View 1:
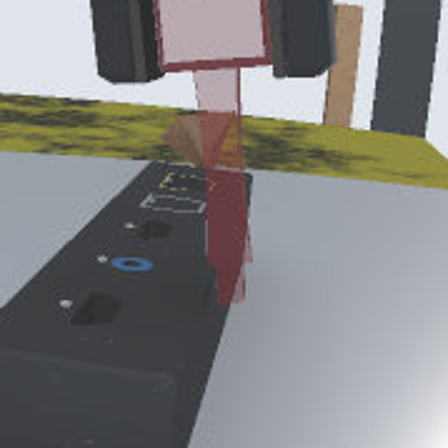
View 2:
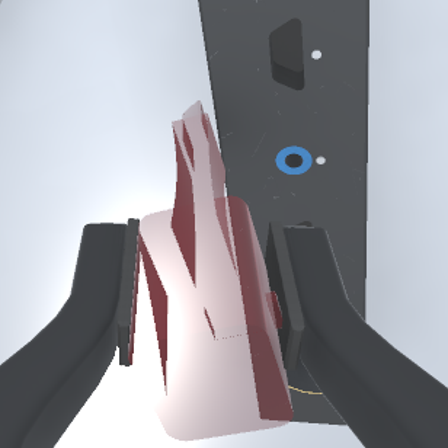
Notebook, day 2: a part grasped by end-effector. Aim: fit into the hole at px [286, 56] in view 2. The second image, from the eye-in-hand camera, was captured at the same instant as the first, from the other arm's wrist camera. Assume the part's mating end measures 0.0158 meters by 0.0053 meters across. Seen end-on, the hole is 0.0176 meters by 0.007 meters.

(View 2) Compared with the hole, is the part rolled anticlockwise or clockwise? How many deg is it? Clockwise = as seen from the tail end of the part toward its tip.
8° anticlockwise
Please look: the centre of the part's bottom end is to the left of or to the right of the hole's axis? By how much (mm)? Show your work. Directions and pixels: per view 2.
Tip at (198, 127), hole at (286, 56)
Gap along the axis ≈ 0.5 mm
Pushed straight in, it lands at (198, 125)
Its miss has a component of 77.4 px to the left
Scale that way ≈ 4.37 px/mm
Offset = 77.4 / 4.37 = 17.7 mm
=> 17.7 mm left
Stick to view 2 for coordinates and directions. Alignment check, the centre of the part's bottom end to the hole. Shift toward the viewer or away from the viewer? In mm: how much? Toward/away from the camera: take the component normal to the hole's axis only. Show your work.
View 2: tip at (198, 127), hole at (286, 56)
View 1: tip at (231, 293), hole at (99, 309)
Let g be the gap along the axis, d the offset away from view 2's camera, and s the offset to the right in view 2
s ≈ -17.7 mm
In view 2 it looks 16.8 mm out along the axis: 0.45 g + 0.88 d + 0.13 s = 16.8
In view 1 it looks 4.8 mm out along the axis: 0.93 g + 0.32 d + 0.15 s = 4.8
Solving: g = 0.7 mm, d = 21.4 mm
=> 21.4 mm toward
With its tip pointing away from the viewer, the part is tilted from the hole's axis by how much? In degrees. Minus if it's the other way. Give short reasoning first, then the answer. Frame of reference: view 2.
If it were straight, the part would be seen about 35° from end-on
It's seen about 31° from end-on
Its tail end leans 35 - 31 = 4° toward the viewer, so its tip points away from the viewer
=> 4
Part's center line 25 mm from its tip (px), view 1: (223, 166)
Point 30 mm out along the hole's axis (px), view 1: (110, 143)
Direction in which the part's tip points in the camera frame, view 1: [0.10, 0.93, 0.34]
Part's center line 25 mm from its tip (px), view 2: (201, 189)
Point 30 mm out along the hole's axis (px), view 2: (285, 133)
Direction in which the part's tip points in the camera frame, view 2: [0.03, -0.53, 0.85]
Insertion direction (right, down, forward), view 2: [0.18, -0.56, 0.81]
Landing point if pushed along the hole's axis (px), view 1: (230, 296)
